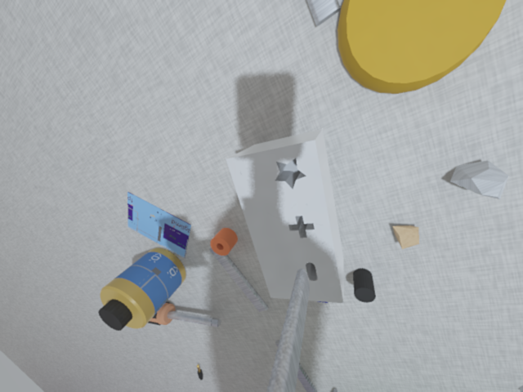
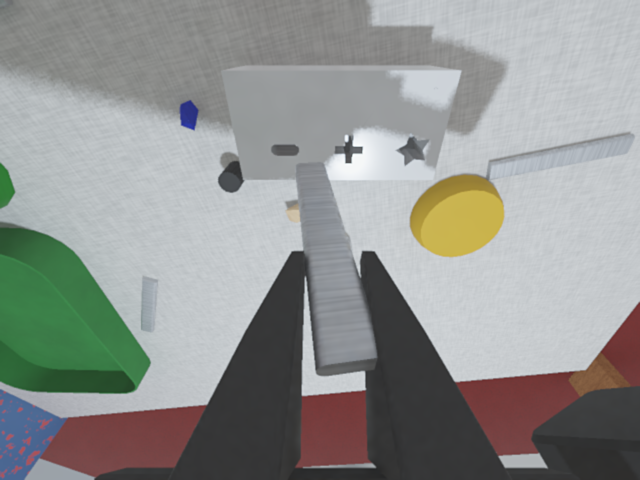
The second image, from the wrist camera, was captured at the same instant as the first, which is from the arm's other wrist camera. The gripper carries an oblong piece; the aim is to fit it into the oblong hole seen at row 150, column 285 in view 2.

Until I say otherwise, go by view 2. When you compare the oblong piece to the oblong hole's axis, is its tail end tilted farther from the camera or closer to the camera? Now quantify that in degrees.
1° farther
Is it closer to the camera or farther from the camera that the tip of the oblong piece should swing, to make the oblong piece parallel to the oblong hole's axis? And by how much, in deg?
1° farther
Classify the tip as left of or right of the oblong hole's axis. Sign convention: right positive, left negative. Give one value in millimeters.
15
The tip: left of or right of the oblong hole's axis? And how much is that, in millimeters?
15 mm right
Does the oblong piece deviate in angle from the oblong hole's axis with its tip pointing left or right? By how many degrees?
9° left
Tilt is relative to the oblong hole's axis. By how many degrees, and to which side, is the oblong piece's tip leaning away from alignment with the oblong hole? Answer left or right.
9 degrees, left
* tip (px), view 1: [303, 280]
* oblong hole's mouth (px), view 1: [311, 272]
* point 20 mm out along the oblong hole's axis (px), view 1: [307, 295]
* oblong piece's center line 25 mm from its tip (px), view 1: [296, 315]
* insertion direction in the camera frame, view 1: [0.31, -0.39, 0.87]
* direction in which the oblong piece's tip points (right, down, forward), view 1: [0.28, -0.26, 0.92]
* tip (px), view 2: [310, 168]
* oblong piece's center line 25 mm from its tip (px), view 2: [315, 194]
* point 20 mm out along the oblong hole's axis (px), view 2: [279, 163]
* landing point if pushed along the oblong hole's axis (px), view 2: [312, 152]
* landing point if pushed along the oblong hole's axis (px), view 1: [309, 253]
